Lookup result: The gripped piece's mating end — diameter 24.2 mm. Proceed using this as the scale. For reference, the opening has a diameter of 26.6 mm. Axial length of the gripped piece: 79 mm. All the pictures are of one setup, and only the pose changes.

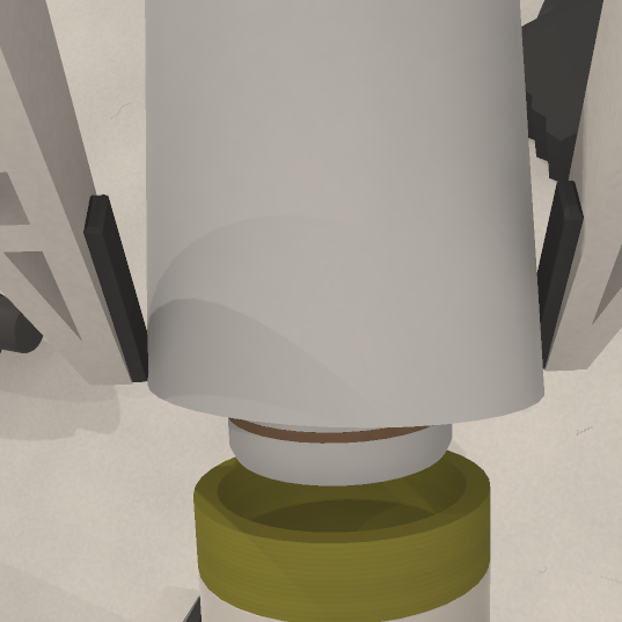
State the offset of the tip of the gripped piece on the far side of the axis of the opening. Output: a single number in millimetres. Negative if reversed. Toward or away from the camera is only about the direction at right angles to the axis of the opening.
+2.8
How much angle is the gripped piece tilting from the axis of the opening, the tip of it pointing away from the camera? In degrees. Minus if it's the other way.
+2
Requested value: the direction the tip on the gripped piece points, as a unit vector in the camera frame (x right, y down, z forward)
[0.03, 0.97, 0.24]

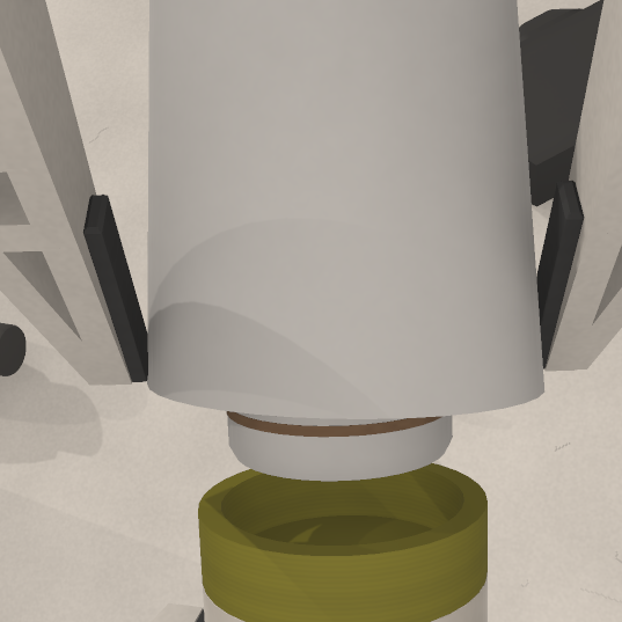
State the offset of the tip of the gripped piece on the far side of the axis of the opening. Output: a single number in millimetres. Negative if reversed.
0.0
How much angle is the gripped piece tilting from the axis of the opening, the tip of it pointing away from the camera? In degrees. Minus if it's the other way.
0
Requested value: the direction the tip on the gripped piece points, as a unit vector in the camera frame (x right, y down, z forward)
[0.03, 0.98, 0.19]

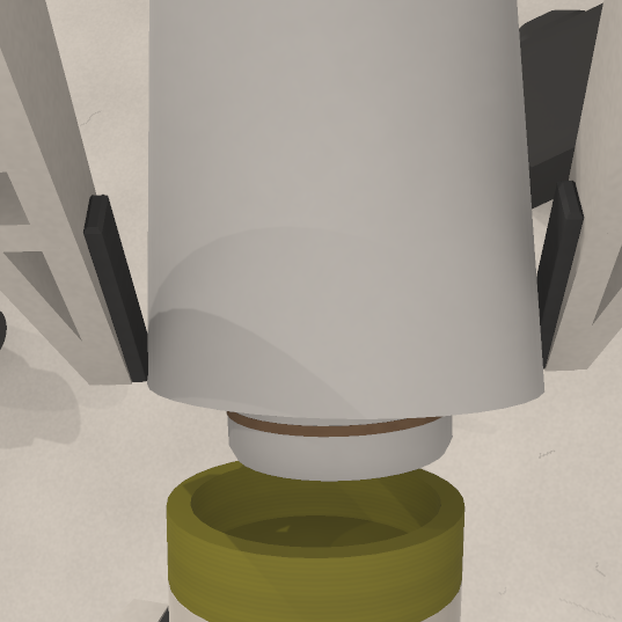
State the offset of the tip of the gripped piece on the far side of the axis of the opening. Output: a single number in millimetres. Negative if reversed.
+2.9
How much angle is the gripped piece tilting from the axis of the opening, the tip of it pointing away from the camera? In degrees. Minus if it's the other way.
0
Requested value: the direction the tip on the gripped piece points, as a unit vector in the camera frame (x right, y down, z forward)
[0.03, 0.98, 0.19]

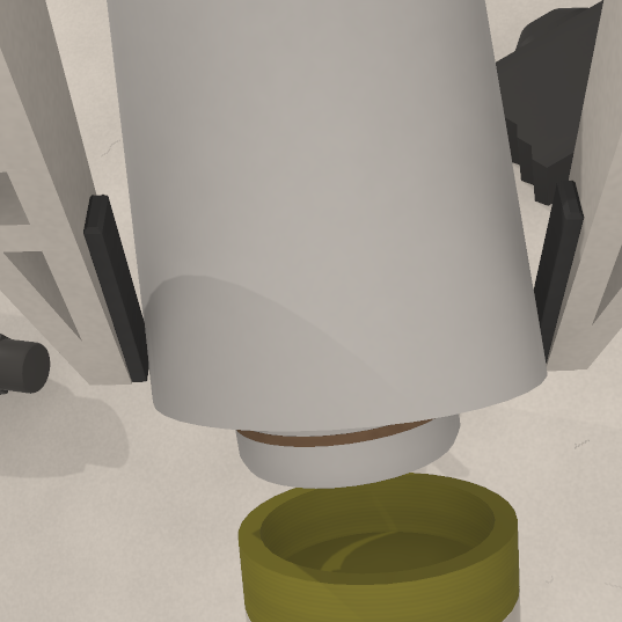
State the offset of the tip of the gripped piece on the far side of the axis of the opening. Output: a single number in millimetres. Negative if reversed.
-2.0
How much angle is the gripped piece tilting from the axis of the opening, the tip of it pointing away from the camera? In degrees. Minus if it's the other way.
+2
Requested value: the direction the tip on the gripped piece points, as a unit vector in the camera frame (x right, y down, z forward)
[0.13, 0.96, 0.25]

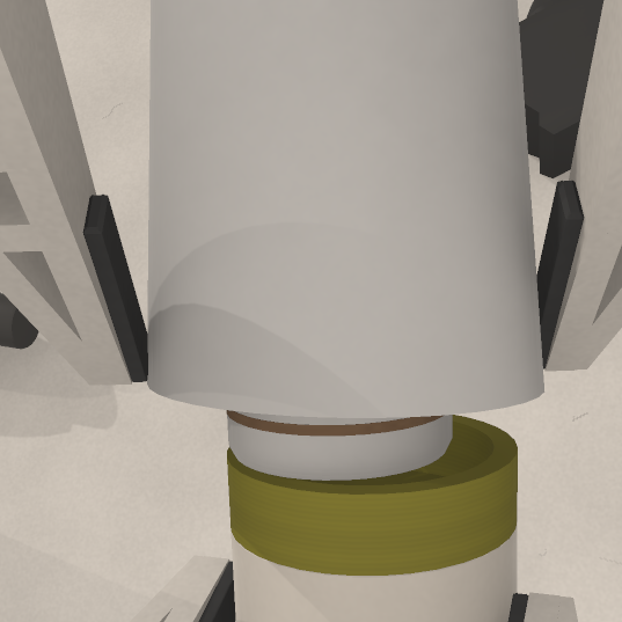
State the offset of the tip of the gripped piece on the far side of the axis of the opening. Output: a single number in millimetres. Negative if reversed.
-0.7
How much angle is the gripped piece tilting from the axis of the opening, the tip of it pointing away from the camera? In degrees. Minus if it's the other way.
0
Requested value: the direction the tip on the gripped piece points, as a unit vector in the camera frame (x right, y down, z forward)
[0.03, 0.98, 0.19]

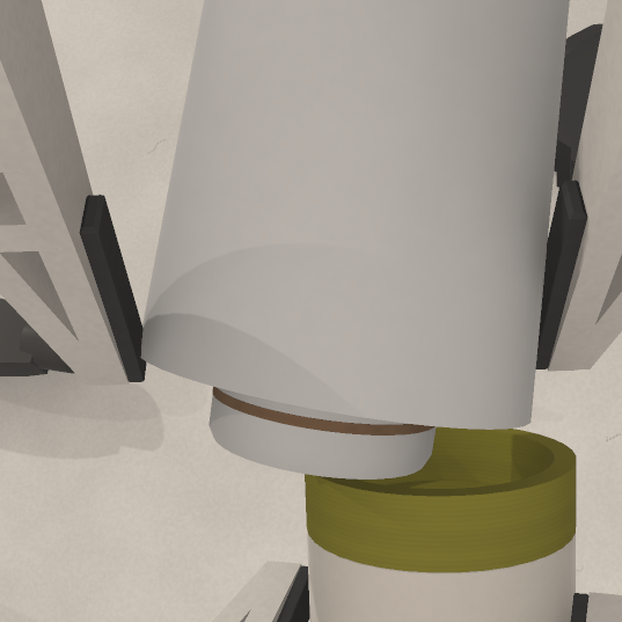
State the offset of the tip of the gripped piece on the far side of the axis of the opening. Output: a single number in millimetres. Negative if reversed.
-8.6
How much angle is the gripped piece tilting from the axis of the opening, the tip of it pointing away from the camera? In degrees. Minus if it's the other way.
-1
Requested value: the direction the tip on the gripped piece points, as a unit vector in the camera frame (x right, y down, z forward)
[-0.14, 0.98, 0.15]

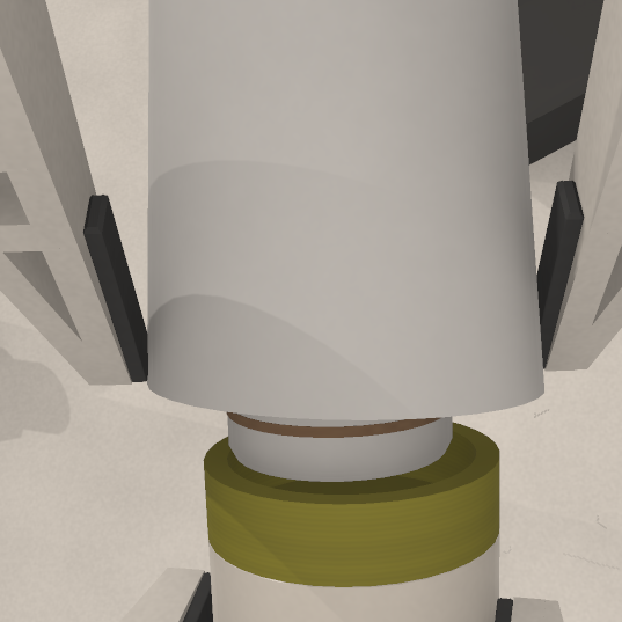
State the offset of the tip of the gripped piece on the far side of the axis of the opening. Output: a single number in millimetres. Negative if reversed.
+1.5
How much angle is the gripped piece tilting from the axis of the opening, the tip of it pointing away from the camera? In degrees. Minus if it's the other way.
0
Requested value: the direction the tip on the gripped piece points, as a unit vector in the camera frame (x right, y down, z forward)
[0.03, 0.98, 0.20]

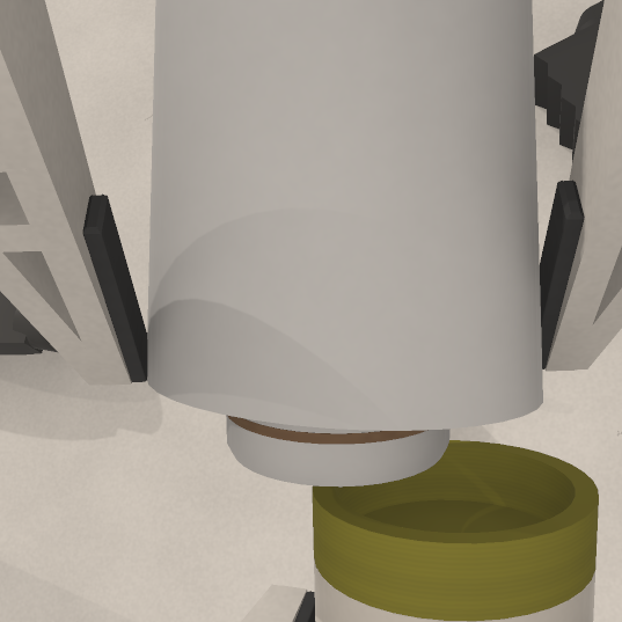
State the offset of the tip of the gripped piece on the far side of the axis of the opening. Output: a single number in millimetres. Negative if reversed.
-1.8
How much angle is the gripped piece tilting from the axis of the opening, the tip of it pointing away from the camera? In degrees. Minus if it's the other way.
+2
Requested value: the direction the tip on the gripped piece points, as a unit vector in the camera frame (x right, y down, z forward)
[0.00, 0.97, 0.25]
